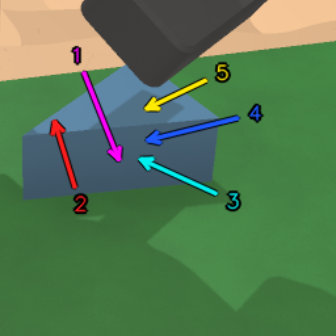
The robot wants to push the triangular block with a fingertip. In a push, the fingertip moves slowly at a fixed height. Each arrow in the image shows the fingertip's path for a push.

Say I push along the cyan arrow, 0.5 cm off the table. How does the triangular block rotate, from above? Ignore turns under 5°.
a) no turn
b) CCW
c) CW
b
